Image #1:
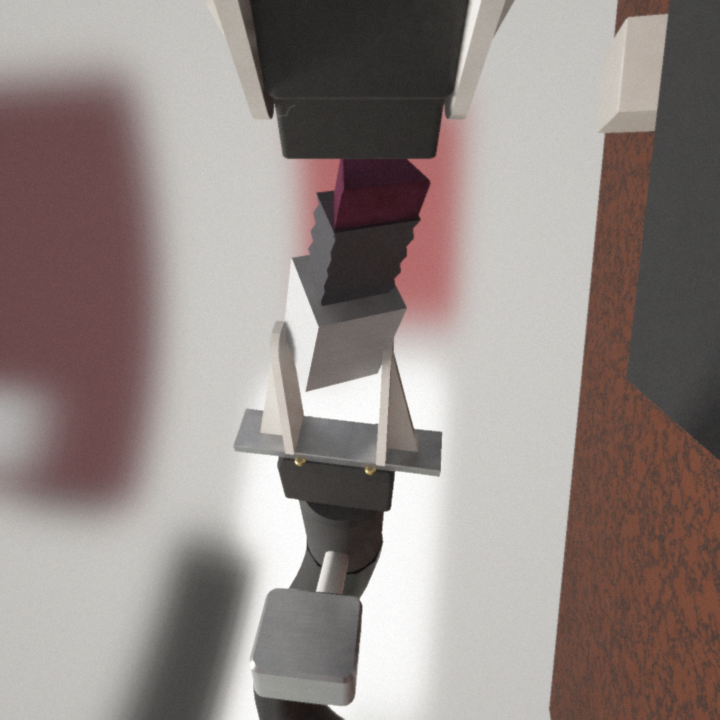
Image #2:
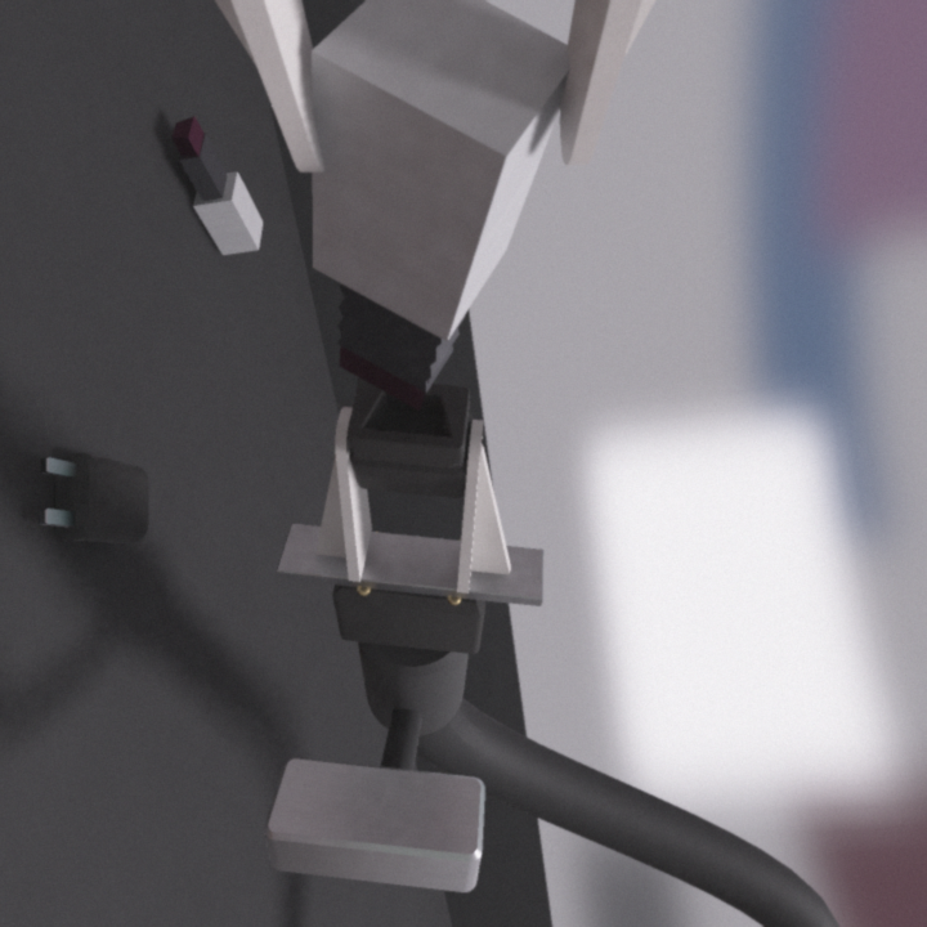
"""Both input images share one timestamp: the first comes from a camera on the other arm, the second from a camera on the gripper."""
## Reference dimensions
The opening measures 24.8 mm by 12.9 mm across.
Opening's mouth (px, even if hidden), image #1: (359, 129)
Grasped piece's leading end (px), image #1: (379, 168)
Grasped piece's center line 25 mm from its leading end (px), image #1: (360, 237)
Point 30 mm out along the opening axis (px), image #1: (359, 227)
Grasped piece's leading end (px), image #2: (390, 372)
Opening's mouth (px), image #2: (409, 411)
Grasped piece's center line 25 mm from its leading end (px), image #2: (401, 318)
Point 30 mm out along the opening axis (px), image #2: (403, 352)
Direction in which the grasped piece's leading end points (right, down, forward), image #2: [-0.20, 0.40, 0.89]
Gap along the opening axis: 13.5 mm
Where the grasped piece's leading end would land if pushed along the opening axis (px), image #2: (394, 397)
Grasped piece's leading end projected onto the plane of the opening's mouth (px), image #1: (380, 118)
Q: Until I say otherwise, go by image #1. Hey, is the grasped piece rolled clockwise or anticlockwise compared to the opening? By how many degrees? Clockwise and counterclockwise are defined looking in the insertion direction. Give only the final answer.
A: 21° clockwise
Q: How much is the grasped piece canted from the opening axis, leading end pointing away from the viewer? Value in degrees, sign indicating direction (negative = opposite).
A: 0
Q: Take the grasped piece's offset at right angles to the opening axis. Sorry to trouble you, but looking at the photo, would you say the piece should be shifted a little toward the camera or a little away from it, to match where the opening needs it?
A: toward
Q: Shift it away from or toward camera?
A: Toward
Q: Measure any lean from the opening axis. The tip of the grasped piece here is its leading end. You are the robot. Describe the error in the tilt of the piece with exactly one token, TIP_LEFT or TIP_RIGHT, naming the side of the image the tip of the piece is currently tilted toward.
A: TIP_RIGHT
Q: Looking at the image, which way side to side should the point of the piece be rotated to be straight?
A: Left
